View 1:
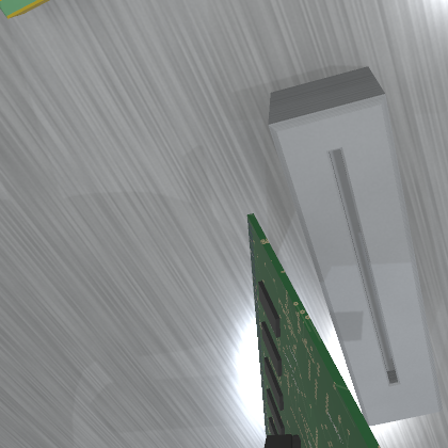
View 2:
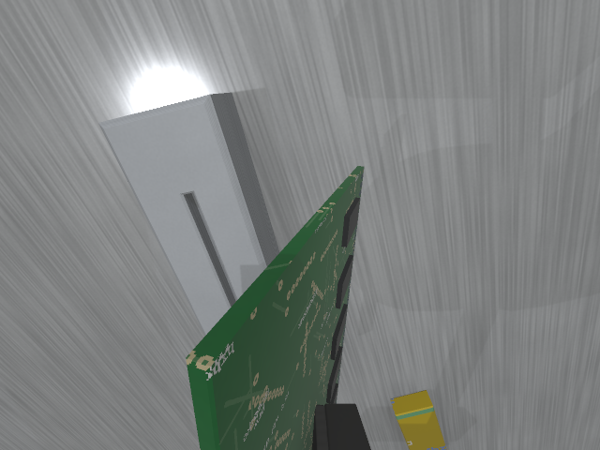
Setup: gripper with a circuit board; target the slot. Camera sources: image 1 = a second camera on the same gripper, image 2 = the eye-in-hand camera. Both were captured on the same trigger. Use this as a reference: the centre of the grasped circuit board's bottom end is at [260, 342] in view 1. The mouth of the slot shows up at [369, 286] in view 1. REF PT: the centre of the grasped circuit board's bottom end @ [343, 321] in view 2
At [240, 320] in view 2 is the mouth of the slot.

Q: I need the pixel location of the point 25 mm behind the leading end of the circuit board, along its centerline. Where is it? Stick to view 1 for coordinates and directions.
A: [289, 416]
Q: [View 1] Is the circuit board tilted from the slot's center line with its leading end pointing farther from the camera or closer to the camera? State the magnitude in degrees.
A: closer, 5°
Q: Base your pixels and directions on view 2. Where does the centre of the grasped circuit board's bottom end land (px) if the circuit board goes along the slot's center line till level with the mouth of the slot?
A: [338, 297]
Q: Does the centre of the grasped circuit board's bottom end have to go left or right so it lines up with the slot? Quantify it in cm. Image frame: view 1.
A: right, 3.4 cm
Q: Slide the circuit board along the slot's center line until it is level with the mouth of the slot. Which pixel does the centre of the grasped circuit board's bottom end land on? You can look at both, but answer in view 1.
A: [261, 316]
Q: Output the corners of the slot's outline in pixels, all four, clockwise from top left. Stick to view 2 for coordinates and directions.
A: [184, 199], [194, 196], [278, 402], [271, 403]
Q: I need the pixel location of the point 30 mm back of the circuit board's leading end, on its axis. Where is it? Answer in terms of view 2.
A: [315, 412]
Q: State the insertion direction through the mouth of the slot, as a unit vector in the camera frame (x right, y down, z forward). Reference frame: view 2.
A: [-0.01, -0.43, 0.90]
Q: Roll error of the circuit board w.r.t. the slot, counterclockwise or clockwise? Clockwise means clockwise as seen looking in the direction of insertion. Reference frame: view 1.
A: clockwise
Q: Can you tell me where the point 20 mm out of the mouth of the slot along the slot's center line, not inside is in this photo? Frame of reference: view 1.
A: [381, 336]
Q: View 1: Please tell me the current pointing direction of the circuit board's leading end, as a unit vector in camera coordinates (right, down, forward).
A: [-0.39, -0.50, 0.77]
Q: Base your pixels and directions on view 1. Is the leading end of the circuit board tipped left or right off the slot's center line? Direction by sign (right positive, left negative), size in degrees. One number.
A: -19
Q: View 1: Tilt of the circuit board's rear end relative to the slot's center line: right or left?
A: right
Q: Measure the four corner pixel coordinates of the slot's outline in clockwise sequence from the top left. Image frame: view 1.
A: [330, 156], [341, 153], [398, 381], [389, 383]
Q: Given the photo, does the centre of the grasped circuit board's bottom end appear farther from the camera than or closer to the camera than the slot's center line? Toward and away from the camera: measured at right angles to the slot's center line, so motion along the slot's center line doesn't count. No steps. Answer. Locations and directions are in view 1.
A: farther
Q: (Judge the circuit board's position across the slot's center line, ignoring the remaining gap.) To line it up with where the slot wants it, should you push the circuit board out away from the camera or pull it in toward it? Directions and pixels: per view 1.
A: Pull in
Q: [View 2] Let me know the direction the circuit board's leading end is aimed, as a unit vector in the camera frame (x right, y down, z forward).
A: [0.33, -0.35, 0.88]
